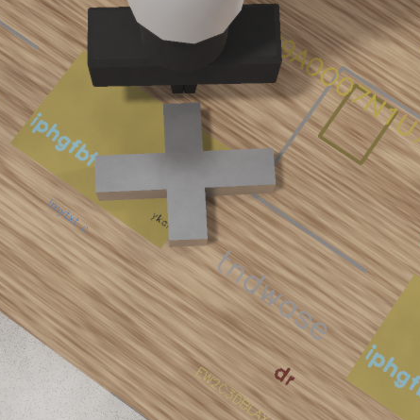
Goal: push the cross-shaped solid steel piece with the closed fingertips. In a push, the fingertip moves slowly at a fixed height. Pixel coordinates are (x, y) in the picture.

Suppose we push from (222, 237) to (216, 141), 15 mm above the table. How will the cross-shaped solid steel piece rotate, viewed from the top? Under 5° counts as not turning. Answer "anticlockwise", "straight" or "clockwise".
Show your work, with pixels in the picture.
In the picture, it goes mostly up.
The center of mass is at (184, 174).
The push's line passes right of the center of mass.
Pushing up, right of the center of mass, turns it counterclockwise.
Answer: anticlockwise
